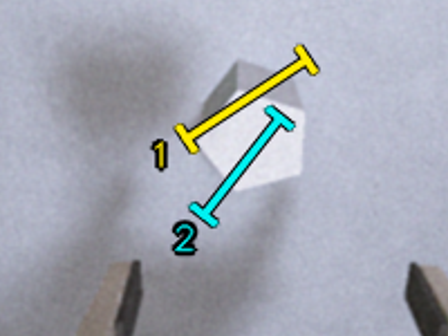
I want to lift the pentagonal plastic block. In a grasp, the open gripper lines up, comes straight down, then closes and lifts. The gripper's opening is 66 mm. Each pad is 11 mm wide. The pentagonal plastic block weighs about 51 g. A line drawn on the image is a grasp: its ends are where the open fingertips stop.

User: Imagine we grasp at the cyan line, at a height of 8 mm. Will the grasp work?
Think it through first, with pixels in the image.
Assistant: Open fingertips: [203, 214] and [279, 118]
Way in: a finger hits the pentagonal plastic block at [277, 145].
Answer: No
